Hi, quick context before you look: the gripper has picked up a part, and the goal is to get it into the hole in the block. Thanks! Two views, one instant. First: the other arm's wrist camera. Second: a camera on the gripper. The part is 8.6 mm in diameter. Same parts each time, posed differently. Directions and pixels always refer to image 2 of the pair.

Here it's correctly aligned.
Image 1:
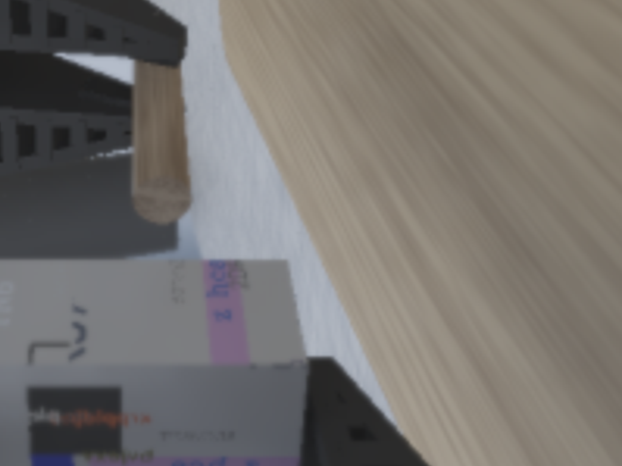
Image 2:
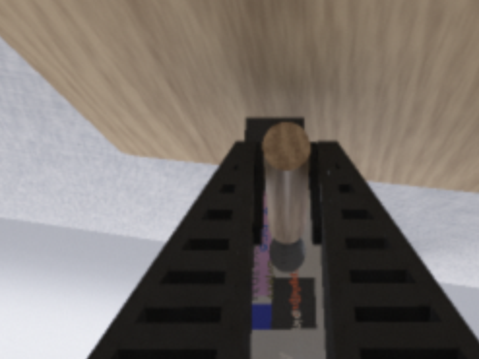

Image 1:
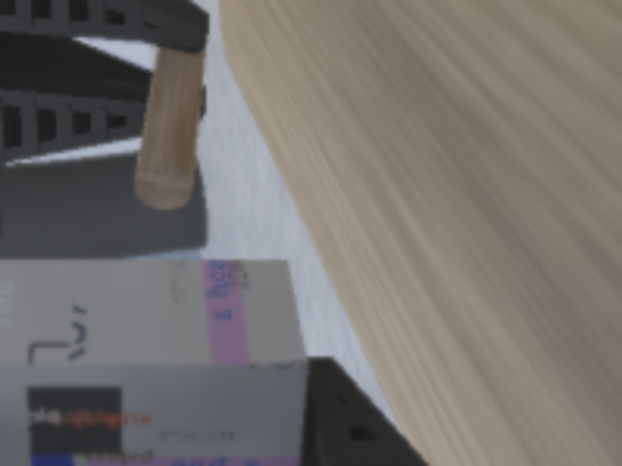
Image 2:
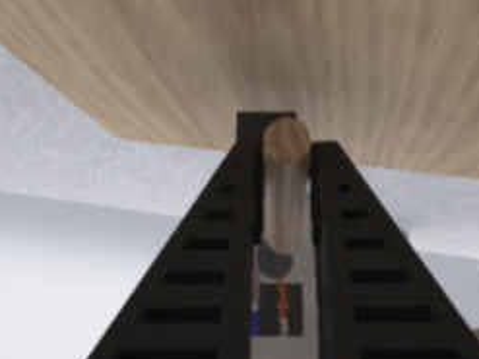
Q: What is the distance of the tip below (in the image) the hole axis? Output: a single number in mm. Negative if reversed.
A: 0

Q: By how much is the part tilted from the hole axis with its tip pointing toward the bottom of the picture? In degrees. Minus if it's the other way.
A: +7
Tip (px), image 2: [284, 233]
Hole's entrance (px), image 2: [275, 257]
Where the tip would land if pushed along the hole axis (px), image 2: [285, 256]

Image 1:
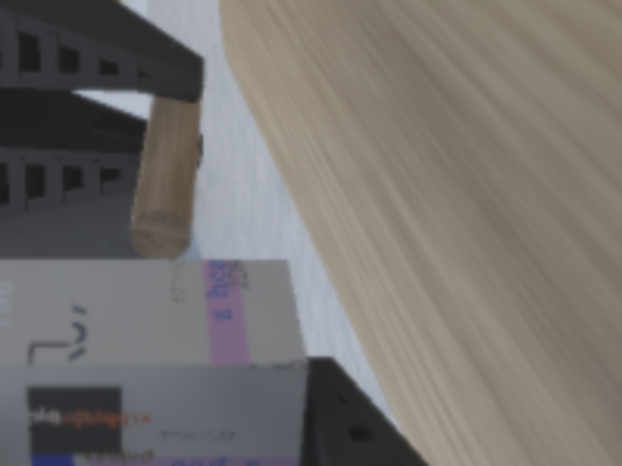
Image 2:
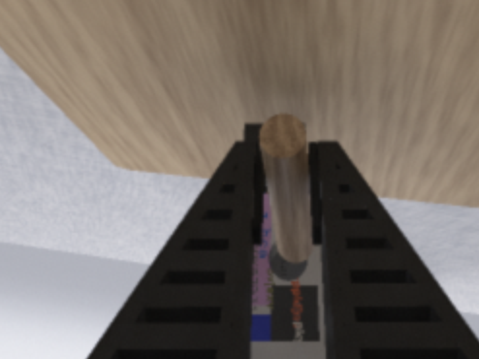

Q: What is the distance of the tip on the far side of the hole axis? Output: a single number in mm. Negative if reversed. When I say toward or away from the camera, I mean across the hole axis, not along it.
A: 0

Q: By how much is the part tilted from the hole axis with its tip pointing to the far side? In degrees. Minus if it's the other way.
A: -6
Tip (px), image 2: [295, 241]
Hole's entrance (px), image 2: [288, 258]
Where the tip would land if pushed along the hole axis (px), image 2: [295, 260]

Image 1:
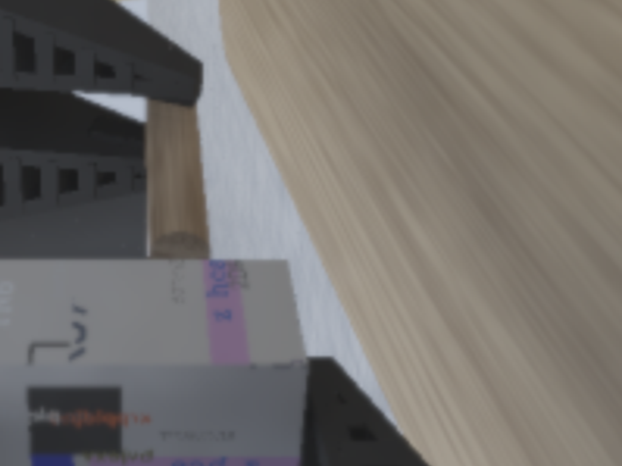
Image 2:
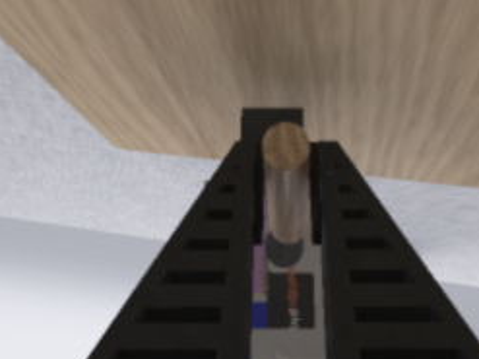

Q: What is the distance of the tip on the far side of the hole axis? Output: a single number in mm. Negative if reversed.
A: +2

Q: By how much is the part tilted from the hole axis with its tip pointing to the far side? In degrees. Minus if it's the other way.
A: 0
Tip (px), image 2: [288, 222]
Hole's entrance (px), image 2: [284, 245]
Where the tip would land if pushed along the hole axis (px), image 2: [288, 235]
